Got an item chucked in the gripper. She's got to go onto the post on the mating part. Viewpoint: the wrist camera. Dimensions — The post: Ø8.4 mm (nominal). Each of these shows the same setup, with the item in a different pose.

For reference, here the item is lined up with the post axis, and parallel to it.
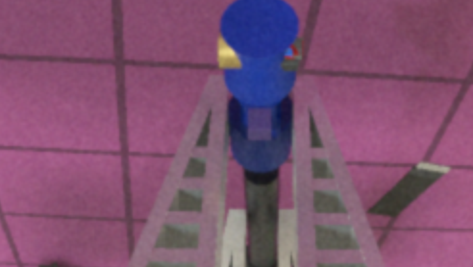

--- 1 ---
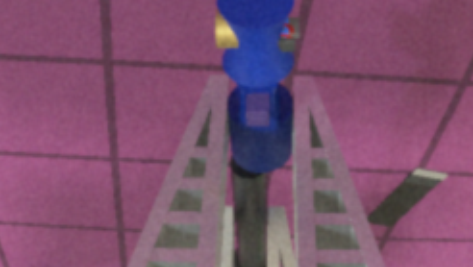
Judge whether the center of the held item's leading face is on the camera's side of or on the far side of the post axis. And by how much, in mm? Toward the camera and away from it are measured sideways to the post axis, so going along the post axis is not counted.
0.0 mm
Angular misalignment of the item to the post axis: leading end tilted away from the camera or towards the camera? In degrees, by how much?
6° towards
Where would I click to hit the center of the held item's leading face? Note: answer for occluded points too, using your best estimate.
[262, 147]
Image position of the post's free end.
[249, 161]
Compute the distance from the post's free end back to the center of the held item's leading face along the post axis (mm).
6.0

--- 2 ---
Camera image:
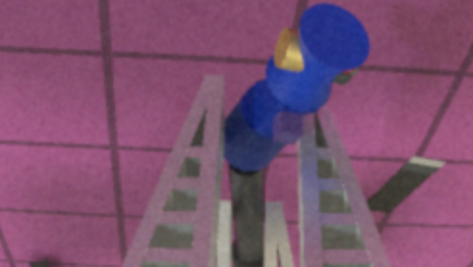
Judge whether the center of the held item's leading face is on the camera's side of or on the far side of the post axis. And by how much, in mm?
0.0 mm
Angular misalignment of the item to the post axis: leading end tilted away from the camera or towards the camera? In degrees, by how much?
2° away
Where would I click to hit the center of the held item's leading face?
[245, 143]
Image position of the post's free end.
[246, 158]
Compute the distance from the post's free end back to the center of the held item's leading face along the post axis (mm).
7.2

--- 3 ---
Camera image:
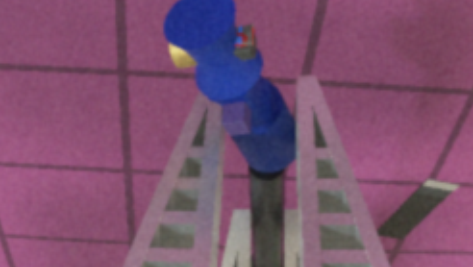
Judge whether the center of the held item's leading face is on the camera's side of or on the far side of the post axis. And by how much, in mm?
0.2 mm to the camera's side
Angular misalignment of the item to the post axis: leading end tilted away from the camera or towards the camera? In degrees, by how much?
1° towards
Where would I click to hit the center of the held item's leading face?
[273, 145]
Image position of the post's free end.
[266, 163]
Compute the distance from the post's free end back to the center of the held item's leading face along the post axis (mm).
8.0
